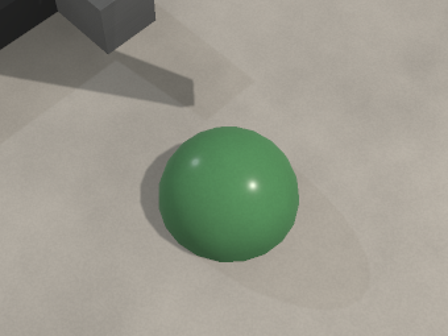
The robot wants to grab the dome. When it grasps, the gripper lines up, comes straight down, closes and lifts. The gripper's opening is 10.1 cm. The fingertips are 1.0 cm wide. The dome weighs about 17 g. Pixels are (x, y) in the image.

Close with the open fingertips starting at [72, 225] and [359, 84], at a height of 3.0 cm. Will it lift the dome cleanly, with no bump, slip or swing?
No.
